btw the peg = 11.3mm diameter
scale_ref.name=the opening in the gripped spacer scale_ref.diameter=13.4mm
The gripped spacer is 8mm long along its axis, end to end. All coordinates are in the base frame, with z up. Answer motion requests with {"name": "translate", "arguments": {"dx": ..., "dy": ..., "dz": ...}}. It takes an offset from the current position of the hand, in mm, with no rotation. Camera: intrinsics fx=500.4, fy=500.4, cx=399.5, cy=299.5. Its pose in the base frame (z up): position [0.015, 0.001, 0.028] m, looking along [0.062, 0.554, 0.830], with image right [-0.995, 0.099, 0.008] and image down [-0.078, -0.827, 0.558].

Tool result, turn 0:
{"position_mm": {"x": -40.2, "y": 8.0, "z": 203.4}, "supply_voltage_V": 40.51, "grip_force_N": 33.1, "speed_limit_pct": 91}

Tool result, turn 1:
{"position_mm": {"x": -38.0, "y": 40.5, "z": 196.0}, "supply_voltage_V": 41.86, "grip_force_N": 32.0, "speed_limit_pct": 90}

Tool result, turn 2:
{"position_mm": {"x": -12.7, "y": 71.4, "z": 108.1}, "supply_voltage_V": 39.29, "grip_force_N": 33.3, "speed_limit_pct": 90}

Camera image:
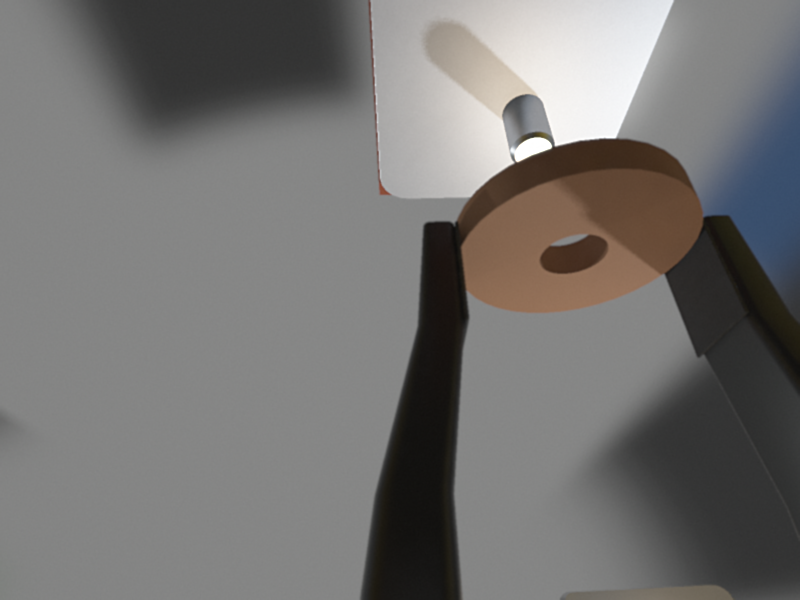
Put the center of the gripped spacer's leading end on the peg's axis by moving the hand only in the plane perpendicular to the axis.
{"name": "translate", "arguments": {"dx": 0.1, "dy": 0.0, "dz": 6.5}}
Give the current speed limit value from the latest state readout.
90%
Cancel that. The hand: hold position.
{"name": "translate", "arguments": {"dx": 0.0, "dy": 0.0, "dz": 0.0}}
